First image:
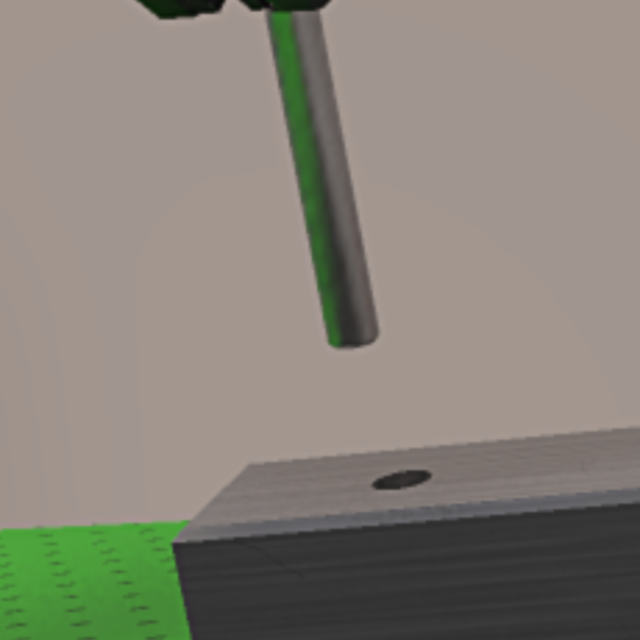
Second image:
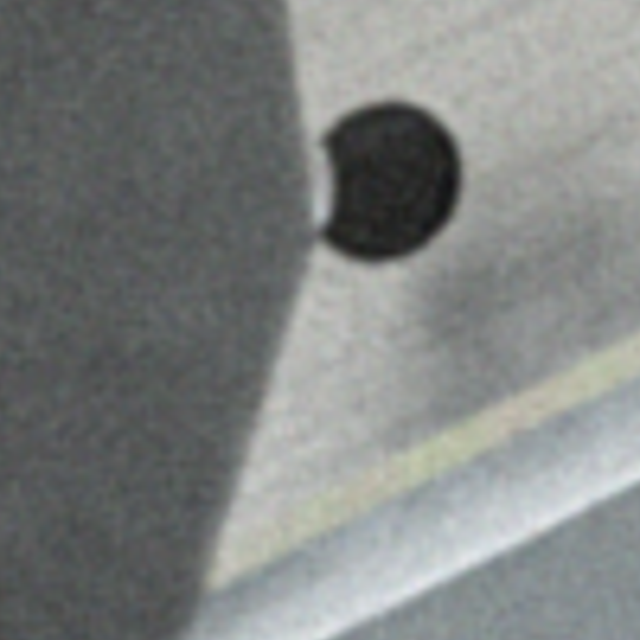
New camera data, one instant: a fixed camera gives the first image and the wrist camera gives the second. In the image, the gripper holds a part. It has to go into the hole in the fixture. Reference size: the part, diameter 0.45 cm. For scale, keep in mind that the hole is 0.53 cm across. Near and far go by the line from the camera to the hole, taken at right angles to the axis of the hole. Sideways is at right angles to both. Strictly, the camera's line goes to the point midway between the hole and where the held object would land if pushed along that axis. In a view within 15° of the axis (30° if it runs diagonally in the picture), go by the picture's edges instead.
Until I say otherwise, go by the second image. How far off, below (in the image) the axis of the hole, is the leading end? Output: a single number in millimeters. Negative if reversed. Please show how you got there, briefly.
Leading end at (259, 195), hole at (382, 181)
Gap along the axis ≈ 13.0 mm
Pushed straight in, it lands at (369, 253)
Its miss has a component of 69.0 px down in the image
Scale that way ≈ 32.57 px/mm
Offset = 69.0 / 32.57 = 2.1 mm
=> 2.1
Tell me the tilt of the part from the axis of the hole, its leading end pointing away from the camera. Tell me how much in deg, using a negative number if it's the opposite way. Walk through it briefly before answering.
If it were straight, the part would be seen about 18° from end-on
It's seen about 18° from end-on
Its back end leans 18 - 18 = 0°
=> 0
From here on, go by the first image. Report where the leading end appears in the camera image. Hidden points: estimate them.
(355, 343)
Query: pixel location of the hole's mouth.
(401, 480)
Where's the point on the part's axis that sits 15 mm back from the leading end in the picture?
(322, 170)
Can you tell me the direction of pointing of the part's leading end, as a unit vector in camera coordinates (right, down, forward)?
[0.19, 0.94, 0.28]
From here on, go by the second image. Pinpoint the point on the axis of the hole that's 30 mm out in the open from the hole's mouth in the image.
(97, 13)
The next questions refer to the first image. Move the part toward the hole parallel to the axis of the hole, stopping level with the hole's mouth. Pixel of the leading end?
(382, 488)
